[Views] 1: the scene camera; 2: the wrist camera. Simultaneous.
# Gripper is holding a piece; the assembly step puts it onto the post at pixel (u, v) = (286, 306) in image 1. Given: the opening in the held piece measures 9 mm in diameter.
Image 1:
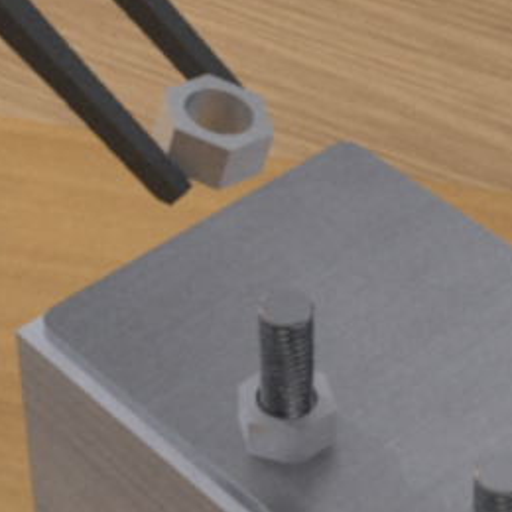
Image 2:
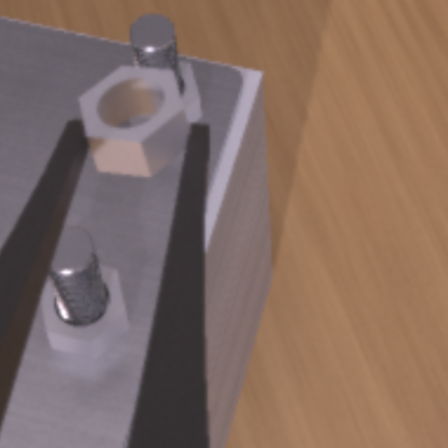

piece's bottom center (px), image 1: (206, 152)
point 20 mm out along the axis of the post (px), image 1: (285, 196)
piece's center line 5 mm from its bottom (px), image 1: (215, 122)
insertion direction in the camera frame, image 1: [0.05, 0.79, 0.61]
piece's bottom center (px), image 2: (141, 139)
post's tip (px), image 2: (68, 248)
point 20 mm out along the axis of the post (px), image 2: (50, 183)
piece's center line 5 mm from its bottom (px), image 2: (133, 112)
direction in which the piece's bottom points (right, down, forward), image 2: [0.16, 0.79, 0.59]
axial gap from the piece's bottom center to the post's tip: 0.0361 m
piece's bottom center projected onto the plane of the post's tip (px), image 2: (162, 263)
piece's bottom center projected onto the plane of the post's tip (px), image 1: (212, 360)

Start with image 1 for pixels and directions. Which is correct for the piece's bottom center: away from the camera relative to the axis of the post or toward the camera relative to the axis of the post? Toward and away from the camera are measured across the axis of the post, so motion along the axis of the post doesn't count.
toward

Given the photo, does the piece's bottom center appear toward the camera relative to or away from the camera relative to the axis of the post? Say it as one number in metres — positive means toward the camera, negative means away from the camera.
0.0105

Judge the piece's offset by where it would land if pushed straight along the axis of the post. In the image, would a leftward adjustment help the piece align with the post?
No

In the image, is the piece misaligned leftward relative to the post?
Yes

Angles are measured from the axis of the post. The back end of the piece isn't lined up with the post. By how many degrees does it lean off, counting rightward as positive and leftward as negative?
+15°

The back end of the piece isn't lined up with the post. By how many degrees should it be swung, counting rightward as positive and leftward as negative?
-15°

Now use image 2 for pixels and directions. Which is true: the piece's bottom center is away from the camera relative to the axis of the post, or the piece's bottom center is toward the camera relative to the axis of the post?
toward

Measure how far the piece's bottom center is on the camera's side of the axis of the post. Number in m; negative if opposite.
0.0062
